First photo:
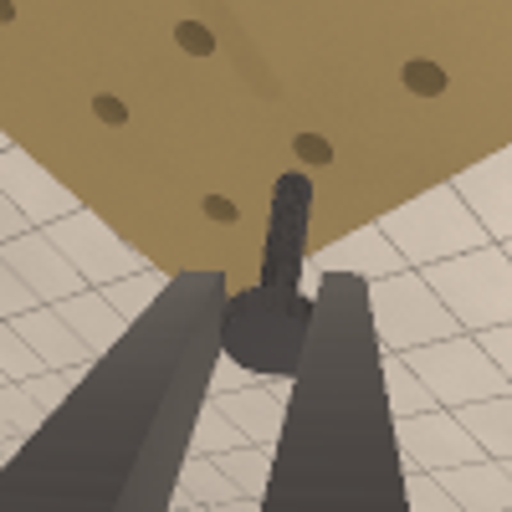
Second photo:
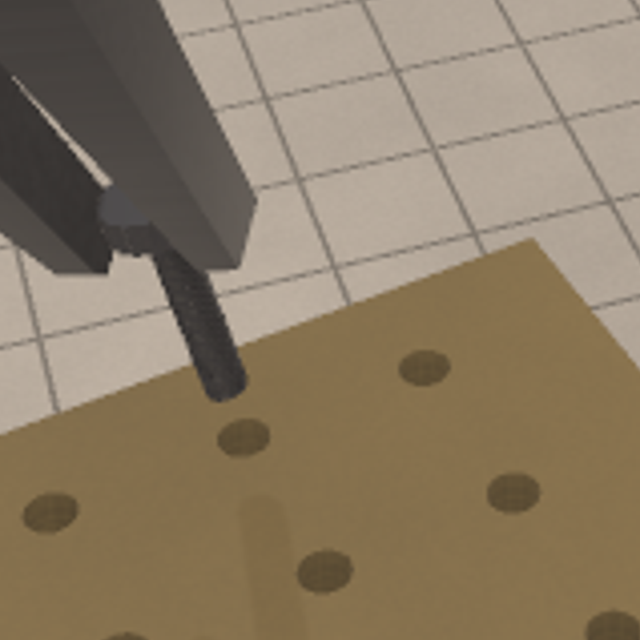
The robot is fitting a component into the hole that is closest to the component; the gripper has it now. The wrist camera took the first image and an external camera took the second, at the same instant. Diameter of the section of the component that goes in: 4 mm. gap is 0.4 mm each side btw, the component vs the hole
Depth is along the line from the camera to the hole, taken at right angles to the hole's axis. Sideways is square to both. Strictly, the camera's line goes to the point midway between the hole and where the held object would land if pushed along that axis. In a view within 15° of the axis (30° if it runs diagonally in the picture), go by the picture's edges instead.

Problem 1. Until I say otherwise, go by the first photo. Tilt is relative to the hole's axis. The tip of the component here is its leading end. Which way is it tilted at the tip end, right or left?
left
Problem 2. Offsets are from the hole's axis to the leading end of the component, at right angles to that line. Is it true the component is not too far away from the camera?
Yes
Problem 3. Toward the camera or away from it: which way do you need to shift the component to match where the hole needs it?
Away
